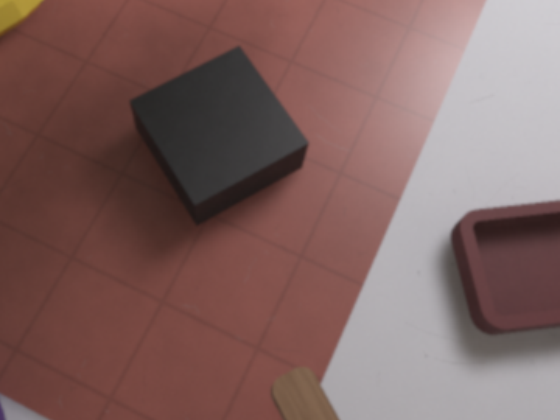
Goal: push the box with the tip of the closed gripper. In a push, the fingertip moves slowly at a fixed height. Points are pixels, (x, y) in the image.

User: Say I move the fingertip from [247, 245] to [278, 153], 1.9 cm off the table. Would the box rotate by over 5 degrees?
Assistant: Yes.
